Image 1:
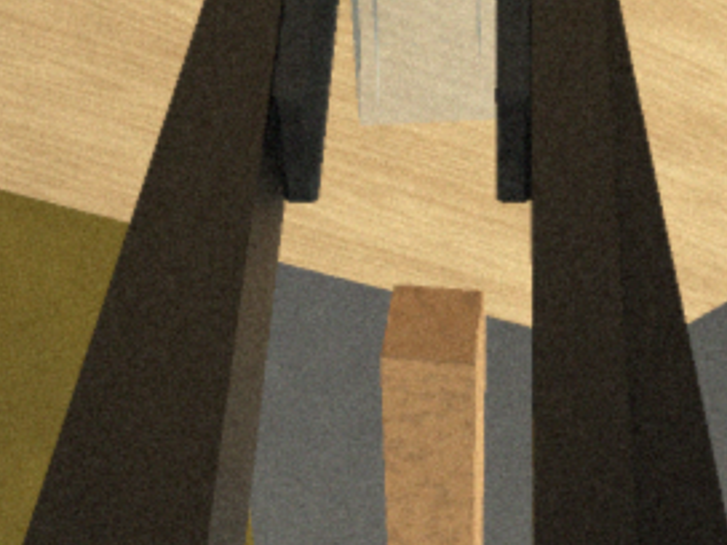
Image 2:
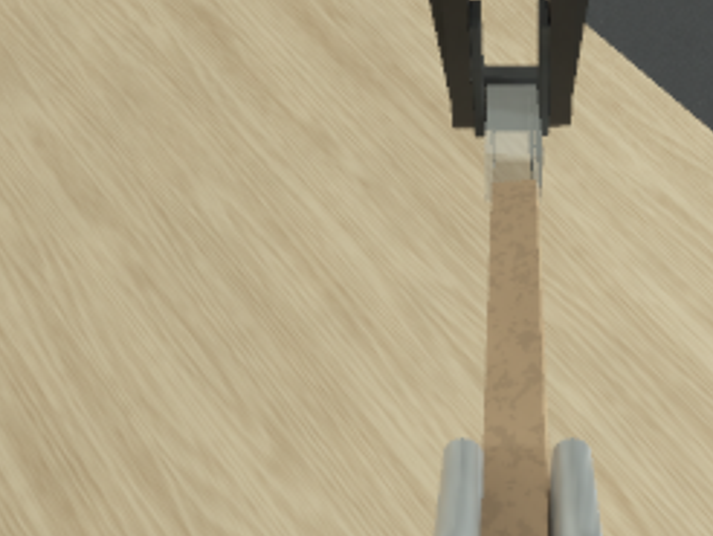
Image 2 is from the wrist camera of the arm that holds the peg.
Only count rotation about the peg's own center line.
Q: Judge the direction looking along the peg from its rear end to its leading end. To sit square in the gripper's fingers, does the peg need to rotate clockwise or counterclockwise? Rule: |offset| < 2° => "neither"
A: clockwise
